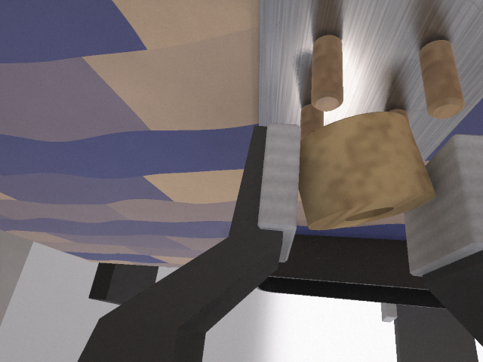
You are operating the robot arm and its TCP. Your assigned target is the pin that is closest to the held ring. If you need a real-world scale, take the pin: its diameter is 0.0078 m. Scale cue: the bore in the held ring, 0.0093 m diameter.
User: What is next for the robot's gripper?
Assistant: Swing the held ring's rear end 14.7° left and 11.1° toward the camera, pivoting on its leading end. Move the held ring 4.1 mm left and 6.0 mm away from the camera. Then push it straight on.
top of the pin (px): [327, 104]
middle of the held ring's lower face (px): [346, 141]
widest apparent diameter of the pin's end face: 23 px
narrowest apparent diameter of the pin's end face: 14 px
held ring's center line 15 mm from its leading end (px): [367, 210]
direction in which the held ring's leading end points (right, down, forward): [-0.18, -0.93, 0.31]
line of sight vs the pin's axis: 51.1°
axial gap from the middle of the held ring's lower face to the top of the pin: 15.0 mm
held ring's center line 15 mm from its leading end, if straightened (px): [347, 208]
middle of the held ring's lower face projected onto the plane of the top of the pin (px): [344, 86]
